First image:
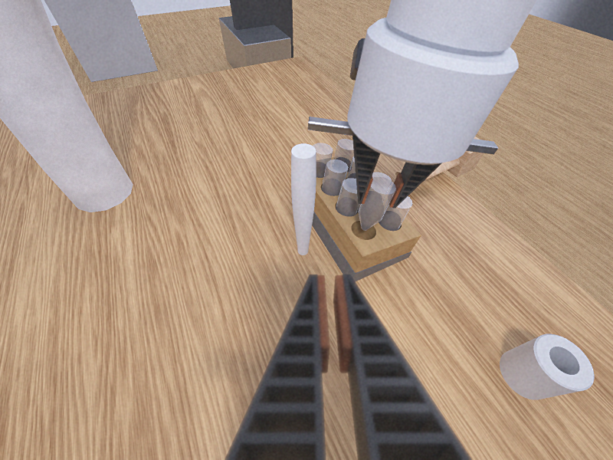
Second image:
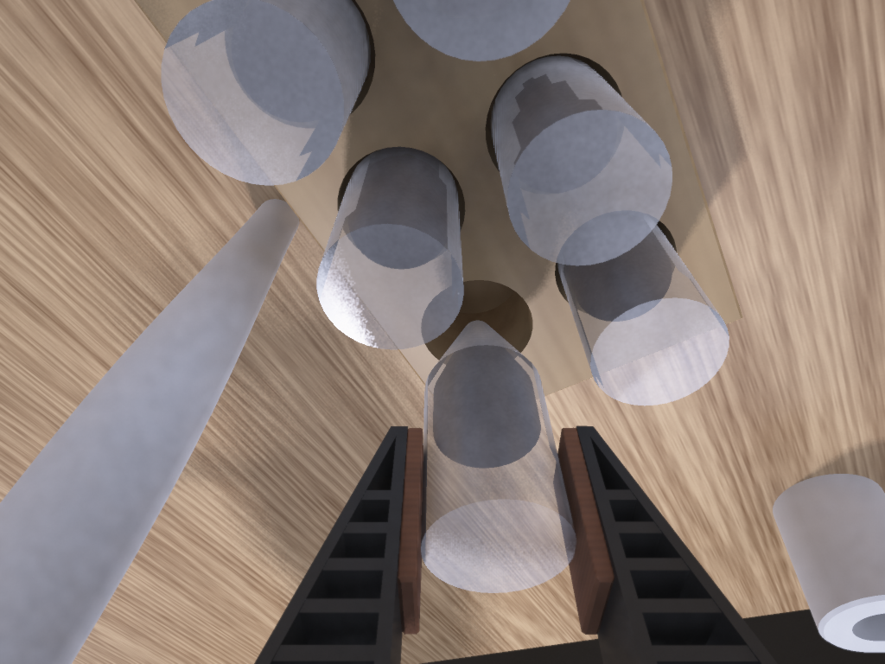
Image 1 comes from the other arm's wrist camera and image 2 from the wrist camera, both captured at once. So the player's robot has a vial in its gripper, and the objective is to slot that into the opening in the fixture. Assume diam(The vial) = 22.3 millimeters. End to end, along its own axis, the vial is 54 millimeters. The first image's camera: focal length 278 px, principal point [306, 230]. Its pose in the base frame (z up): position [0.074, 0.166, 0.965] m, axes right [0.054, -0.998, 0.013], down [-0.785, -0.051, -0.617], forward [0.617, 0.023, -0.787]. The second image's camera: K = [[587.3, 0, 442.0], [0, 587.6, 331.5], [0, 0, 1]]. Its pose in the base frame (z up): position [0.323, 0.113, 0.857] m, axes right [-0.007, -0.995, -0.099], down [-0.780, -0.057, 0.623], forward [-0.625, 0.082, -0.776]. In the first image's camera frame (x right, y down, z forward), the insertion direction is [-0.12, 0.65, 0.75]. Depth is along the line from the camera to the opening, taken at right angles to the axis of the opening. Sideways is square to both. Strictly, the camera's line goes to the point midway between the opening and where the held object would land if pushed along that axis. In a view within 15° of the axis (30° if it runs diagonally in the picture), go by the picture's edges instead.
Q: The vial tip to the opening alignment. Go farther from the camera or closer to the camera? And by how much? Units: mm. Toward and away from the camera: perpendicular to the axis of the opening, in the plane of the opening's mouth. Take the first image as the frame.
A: closer, 0.4 mm

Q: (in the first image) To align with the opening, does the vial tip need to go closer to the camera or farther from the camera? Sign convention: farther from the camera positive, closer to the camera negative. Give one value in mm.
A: -0.4
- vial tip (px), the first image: [364, 228]
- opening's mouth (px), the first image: [363, 229]
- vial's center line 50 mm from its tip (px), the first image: [381, 188]
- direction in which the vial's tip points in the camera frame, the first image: [-0.12, 0.65, 0.75]
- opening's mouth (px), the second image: [476, 328]
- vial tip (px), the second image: [477, 330]
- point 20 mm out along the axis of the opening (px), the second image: [481, 388]
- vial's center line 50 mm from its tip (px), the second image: [496, 525]
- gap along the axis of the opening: 1.6 mm
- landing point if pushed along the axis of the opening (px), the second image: [476, 326]
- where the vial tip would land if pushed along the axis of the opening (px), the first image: [363, 229]
